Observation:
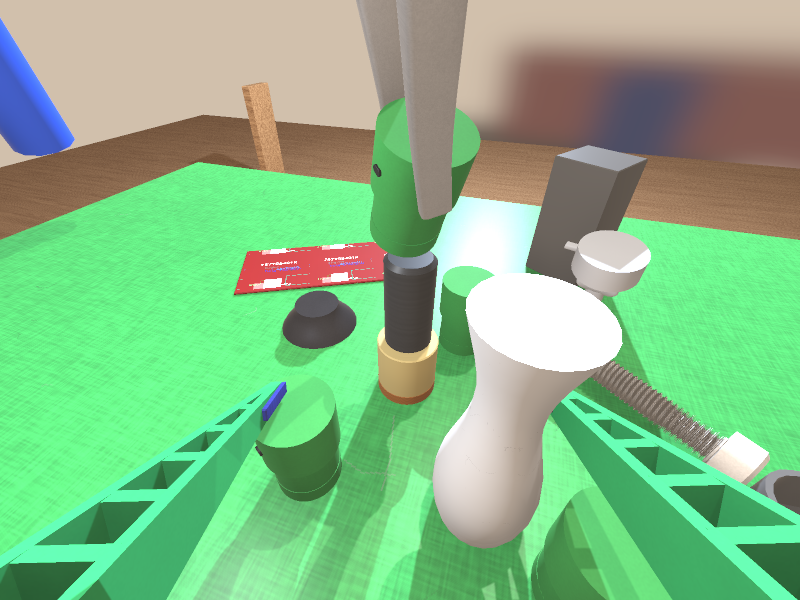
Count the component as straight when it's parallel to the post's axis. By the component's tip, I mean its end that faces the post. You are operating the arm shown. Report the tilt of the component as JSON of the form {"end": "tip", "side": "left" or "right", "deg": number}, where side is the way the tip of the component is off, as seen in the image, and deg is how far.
{"end": "tip", "side": "left", "deg": 9}
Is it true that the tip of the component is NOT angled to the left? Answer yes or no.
no
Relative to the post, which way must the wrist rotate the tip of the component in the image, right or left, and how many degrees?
Right, 9 degrees
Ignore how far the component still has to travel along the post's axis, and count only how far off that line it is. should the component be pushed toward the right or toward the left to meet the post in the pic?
toward the right
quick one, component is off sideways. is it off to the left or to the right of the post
to the left
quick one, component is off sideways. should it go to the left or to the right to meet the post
to the right
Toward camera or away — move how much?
4 mm toward the camera.
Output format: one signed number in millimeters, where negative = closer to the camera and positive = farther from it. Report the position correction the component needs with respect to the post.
-4
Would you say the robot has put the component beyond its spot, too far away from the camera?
Yes
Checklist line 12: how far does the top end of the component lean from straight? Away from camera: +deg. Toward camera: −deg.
-24°
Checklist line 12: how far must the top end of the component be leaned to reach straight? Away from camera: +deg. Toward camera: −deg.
24°
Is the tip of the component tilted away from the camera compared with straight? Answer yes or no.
yes
